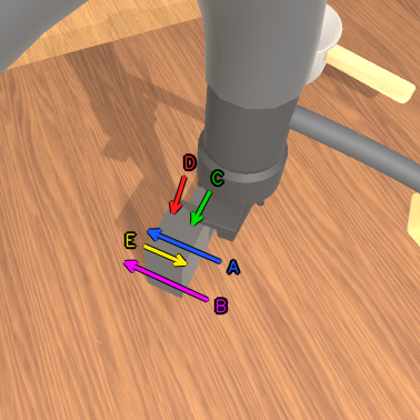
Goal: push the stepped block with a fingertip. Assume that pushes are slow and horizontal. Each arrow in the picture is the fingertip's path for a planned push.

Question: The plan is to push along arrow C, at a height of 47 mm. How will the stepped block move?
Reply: It slides along with almost no turn.

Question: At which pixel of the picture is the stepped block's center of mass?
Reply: [184, 239]

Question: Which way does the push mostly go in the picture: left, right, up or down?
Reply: down

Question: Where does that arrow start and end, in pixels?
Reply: From [209, 192] to [193, 223]
